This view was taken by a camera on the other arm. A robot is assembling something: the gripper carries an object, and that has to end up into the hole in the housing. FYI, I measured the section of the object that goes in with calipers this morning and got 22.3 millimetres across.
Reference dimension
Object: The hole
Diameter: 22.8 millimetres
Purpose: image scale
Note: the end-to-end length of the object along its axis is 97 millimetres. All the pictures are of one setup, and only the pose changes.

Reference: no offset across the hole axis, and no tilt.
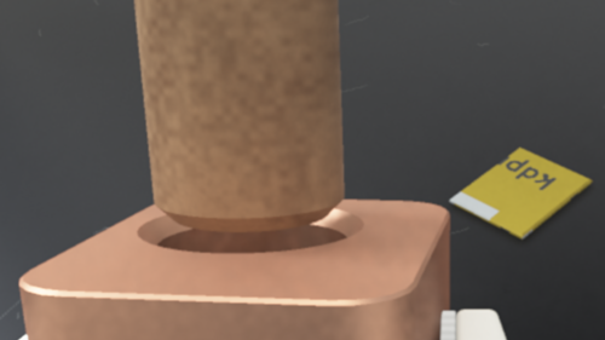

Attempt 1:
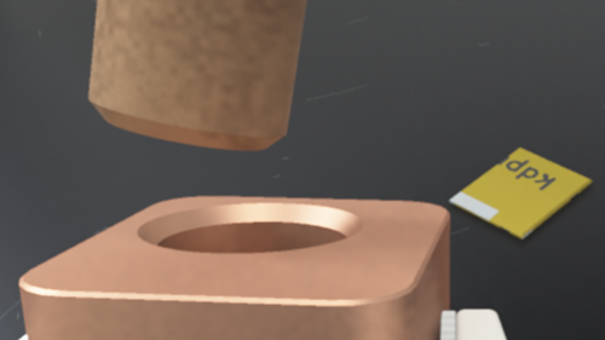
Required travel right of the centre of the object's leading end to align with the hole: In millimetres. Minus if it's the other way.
7
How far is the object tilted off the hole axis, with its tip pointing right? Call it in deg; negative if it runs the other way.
-12
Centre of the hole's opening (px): [252, 225]

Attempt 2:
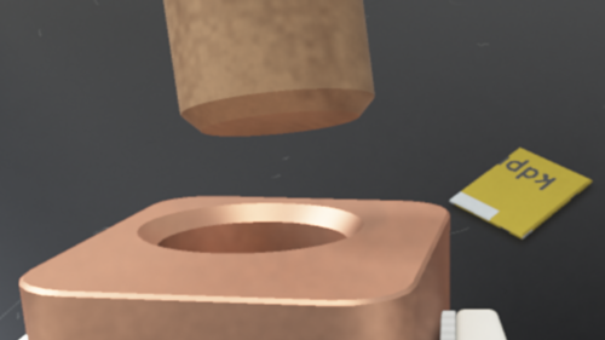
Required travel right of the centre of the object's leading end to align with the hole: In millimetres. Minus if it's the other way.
-4
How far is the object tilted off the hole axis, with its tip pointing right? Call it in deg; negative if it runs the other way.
4
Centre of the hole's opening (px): [252, 225]

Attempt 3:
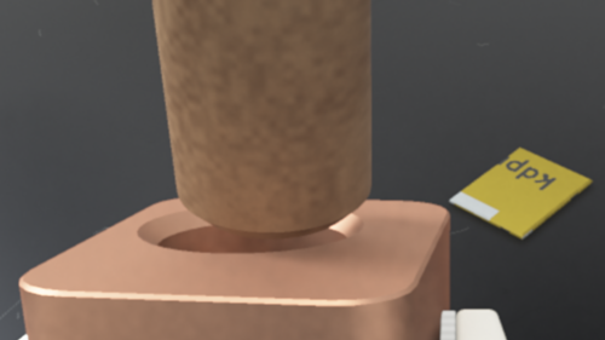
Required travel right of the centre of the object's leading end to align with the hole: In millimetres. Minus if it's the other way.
-3
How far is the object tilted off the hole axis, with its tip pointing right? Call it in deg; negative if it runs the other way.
1
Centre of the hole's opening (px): [252, 225]

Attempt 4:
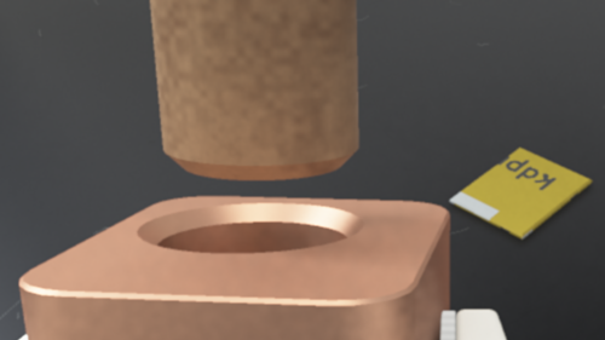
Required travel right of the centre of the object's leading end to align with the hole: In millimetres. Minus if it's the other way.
-2
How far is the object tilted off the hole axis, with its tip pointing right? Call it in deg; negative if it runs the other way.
0
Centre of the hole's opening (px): [252, 225]

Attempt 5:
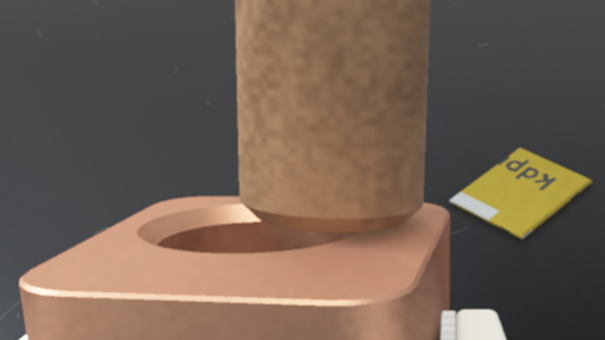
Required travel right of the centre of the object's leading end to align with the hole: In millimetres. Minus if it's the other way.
-10
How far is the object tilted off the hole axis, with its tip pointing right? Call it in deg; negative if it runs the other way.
-3
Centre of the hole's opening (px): [252, 225]

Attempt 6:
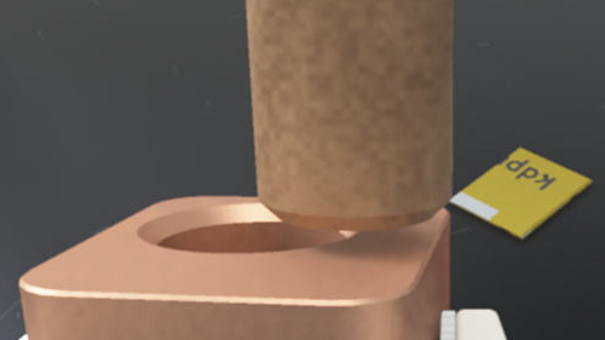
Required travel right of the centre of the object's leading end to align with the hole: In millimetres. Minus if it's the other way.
-12
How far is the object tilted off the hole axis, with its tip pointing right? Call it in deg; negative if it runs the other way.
0
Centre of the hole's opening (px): [252, 225]

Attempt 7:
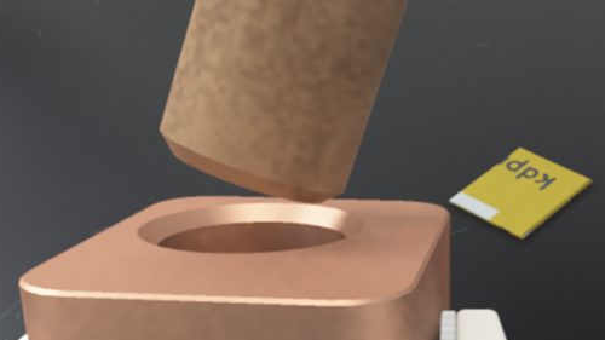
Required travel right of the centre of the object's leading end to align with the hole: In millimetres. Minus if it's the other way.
0
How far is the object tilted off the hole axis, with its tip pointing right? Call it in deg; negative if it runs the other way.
-20
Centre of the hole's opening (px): [252, 225]
